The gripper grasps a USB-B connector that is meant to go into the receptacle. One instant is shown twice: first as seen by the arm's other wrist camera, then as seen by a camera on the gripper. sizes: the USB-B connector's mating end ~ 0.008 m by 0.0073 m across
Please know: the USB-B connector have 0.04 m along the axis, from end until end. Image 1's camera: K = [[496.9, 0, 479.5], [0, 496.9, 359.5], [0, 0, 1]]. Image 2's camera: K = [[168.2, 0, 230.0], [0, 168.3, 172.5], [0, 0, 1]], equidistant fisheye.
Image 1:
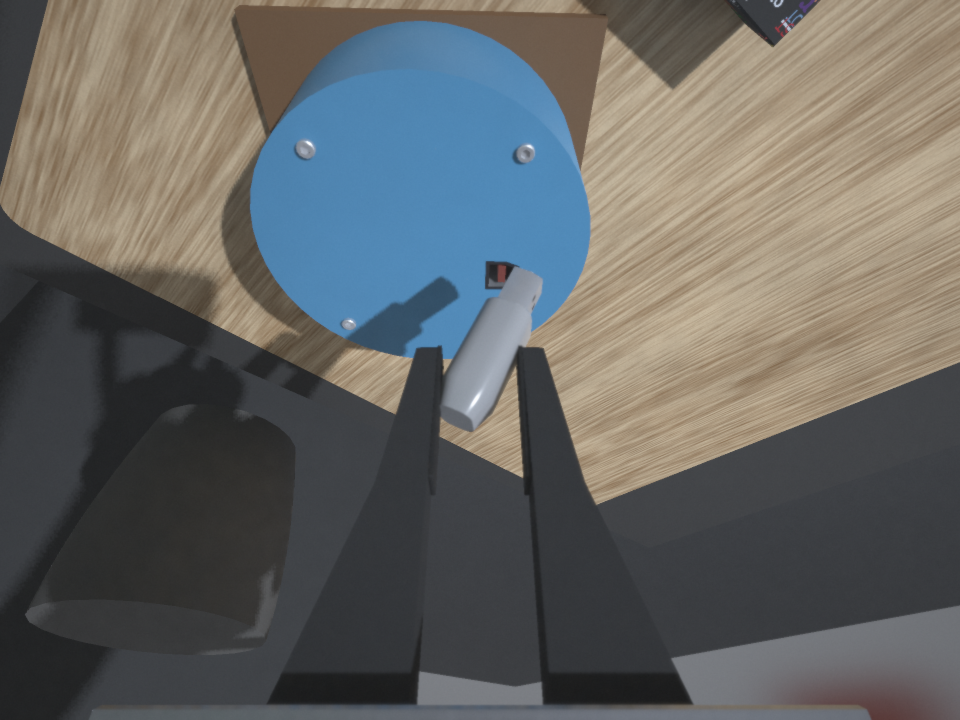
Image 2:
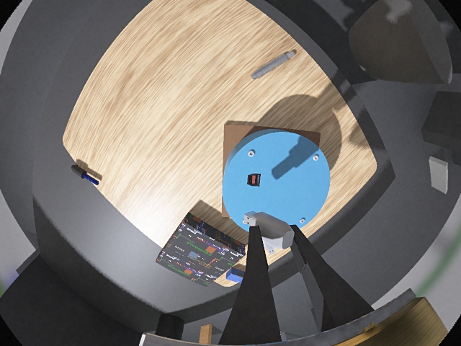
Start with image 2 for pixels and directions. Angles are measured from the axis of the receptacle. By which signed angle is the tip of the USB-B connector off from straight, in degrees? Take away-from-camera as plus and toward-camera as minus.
+5.5°

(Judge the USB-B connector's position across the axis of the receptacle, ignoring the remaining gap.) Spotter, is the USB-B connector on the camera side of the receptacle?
No

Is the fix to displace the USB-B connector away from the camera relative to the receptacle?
No

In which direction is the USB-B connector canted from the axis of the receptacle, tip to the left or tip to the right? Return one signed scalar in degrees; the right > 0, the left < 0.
-27.8

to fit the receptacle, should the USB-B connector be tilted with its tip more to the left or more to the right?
right
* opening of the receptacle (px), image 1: (501, 275)
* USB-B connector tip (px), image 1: (528, 280)
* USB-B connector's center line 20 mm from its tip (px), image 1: (495, 344)
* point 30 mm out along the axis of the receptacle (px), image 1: (505, 347)
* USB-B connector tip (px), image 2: (248, 217)
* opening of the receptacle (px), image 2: (253, 179)
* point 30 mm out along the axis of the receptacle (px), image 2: (259, 196)
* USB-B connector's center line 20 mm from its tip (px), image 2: (265, 227)
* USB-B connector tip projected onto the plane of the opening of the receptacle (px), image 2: (246, 200)
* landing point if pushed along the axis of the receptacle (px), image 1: (522, 223)

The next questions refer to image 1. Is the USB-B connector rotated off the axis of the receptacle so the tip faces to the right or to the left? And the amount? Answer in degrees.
26.4° right
